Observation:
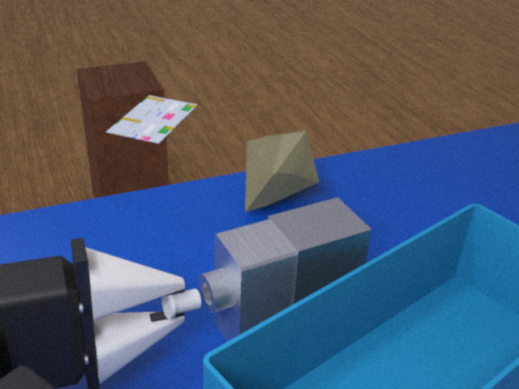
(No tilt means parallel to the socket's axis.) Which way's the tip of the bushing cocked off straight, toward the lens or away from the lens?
Away
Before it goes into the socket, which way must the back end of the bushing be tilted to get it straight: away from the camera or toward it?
The back end must be tilted 5° away from the camera.
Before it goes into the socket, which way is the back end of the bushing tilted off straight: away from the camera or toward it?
The back end is tilted 5° toward the camera.
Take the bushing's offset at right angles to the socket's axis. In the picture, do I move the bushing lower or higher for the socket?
Move it higher in the picture.
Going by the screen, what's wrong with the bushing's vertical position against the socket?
It's low
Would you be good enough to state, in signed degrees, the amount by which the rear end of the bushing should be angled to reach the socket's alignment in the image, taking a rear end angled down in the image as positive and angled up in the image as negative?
+5°
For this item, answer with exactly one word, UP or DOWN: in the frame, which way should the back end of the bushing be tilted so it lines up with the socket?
DOWN
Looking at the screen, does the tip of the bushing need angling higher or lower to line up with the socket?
Higher
